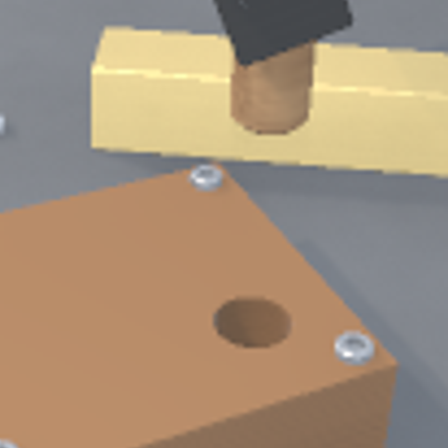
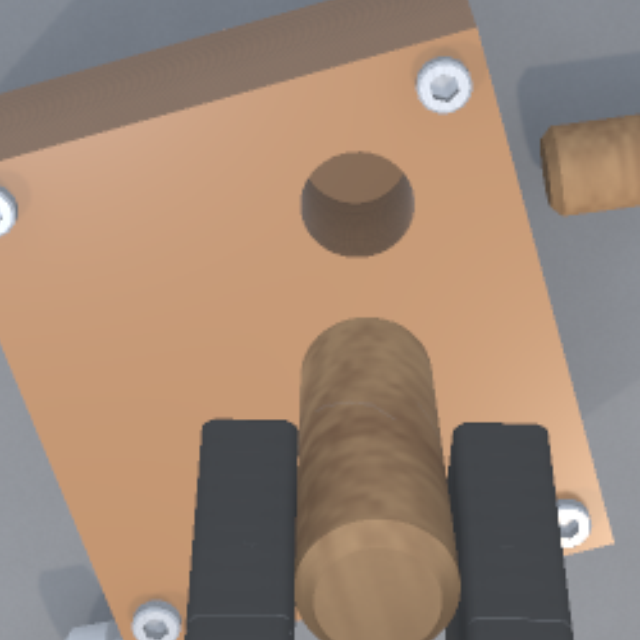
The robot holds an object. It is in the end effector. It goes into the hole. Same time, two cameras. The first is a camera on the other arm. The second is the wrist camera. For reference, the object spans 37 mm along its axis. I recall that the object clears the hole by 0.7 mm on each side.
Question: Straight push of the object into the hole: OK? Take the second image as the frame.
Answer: Yes. It's lined up and straight, so push it straight in.
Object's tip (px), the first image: [268, 119]
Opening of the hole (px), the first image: [252, 321]
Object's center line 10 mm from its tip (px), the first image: [273, 64]
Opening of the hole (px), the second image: [357, 205]
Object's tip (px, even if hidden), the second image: [365, 368]
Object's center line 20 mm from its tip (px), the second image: [371, 480]
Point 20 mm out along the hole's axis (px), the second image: [361, 274]
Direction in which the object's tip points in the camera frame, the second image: [0.00, -0.36, 0.93]
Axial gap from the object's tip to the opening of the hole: 41.4 mm
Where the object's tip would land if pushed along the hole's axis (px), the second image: [357, 206]
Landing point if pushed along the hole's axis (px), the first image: [251, 322]
